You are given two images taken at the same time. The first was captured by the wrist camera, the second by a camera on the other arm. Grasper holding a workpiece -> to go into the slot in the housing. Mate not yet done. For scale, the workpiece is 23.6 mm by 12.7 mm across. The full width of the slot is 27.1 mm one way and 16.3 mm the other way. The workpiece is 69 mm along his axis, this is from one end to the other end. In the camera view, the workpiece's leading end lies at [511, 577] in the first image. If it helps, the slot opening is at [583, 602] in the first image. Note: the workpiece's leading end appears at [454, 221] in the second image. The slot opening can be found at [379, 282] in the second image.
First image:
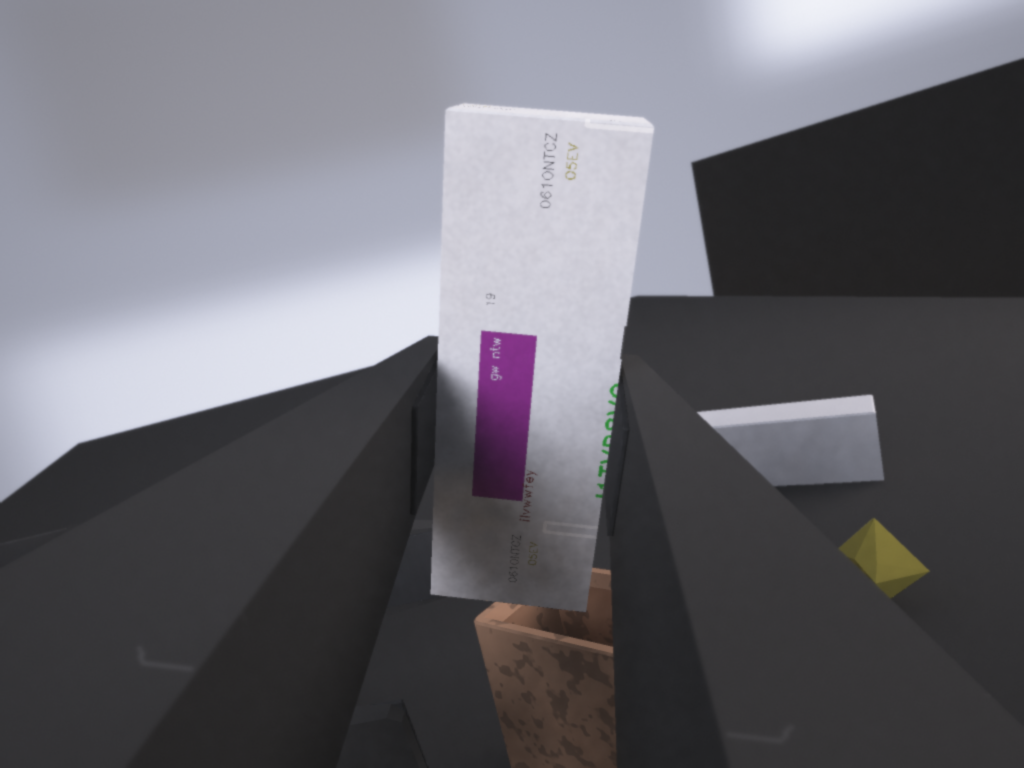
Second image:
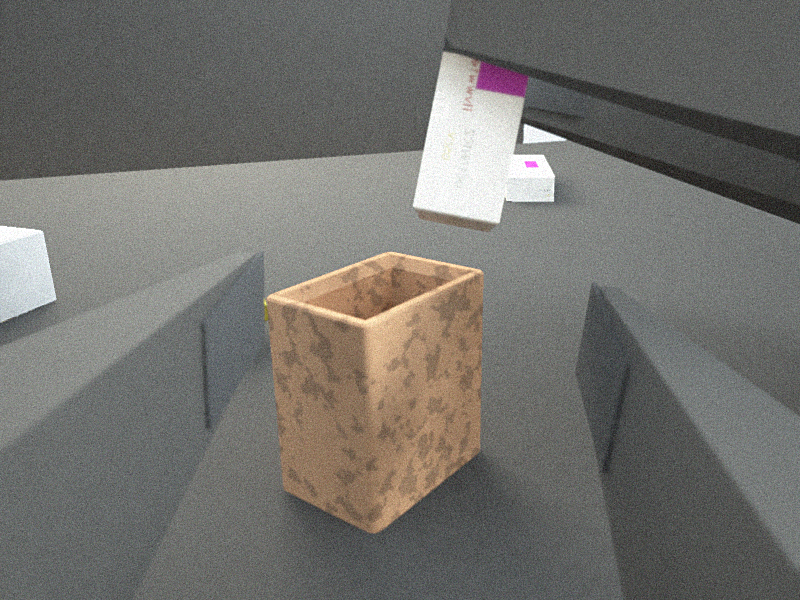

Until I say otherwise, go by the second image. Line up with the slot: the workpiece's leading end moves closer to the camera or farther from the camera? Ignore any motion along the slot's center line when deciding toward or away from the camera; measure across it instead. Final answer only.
farther
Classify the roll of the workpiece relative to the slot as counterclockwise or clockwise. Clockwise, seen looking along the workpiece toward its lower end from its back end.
counterclockwise
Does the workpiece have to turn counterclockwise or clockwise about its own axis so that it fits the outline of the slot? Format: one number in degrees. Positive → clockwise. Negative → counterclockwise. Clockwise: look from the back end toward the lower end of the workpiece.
33
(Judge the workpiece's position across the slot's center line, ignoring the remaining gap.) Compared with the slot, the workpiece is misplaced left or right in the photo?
Right
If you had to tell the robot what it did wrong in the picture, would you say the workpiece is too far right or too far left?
I'd say it's too far right.
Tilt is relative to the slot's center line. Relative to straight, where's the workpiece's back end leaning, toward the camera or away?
It's leaning away from the camera.
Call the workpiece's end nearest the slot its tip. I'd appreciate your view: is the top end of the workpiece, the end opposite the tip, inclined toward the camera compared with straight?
No
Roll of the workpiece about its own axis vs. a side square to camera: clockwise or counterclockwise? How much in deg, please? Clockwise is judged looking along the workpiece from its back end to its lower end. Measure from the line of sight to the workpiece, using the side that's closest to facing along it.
0°
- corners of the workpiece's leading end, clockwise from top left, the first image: [444, 545], [585, 560], [585, 613], [430, 595]
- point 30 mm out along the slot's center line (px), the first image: [548, 444]
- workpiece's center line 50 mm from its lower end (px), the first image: [537, 270]
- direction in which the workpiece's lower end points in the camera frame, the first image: [-0.07, 0.91, 0.40]
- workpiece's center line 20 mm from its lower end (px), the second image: [479, 98]
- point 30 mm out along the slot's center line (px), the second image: [374, 112]
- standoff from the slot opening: 13.6 mm
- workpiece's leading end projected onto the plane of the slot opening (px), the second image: [454, 300]
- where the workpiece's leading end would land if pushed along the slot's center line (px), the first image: [529, 653]
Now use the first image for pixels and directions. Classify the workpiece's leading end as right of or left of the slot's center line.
left
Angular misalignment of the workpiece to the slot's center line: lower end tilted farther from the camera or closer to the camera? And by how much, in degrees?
farther, 14°
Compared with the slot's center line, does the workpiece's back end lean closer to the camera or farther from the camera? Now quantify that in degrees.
closer, 14°
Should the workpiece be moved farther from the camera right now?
Yes
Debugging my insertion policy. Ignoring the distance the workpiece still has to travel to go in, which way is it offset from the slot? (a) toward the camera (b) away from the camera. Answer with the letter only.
a
